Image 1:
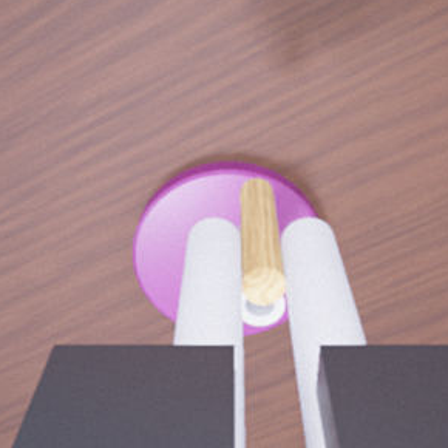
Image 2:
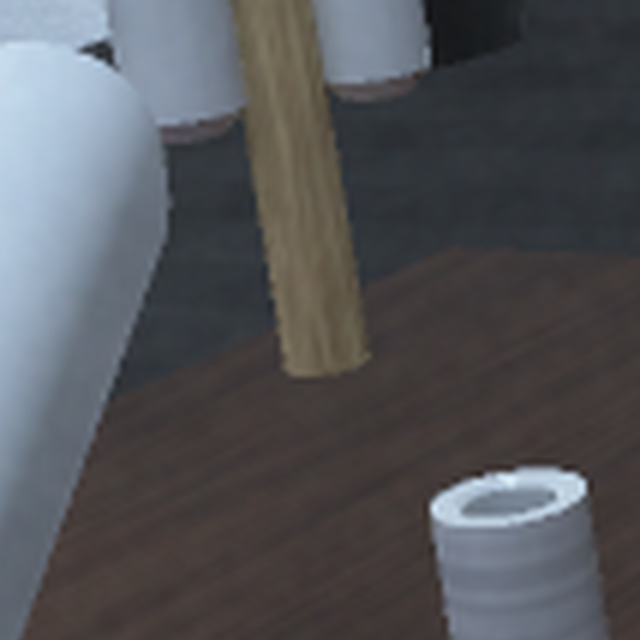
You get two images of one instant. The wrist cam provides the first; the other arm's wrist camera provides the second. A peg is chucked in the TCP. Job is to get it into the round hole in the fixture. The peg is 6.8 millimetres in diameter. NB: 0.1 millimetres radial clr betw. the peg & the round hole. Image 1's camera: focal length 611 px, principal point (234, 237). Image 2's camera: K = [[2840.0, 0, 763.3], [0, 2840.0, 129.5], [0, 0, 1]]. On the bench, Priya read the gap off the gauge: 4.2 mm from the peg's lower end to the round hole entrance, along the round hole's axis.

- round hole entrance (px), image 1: (260, 305)
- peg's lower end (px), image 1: (256, 193)
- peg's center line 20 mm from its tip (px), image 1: (260, 242)
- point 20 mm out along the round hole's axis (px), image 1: (263, 363)
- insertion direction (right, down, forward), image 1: [0.00, -0.48, 0.88]
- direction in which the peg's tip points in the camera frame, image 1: [0.00, -0.48, 0.88]
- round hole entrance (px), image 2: (508, 497)
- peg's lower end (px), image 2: (327, 362)
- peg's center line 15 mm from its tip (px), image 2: (297, 182)
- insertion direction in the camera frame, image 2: [0.12, 0.97, 0.22]
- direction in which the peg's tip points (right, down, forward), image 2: [0.12, 0.97, 0.22]
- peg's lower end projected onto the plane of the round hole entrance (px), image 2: (335, 412)
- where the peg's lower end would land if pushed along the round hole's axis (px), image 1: (255, 185)
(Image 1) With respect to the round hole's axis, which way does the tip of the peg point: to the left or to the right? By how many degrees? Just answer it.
0 degrees
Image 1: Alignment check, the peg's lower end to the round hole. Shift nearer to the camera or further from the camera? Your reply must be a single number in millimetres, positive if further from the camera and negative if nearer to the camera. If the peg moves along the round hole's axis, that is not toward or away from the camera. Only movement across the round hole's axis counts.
30.0
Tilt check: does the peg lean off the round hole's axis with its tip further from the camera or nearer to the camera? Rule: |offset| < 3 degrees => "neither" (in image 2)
neither
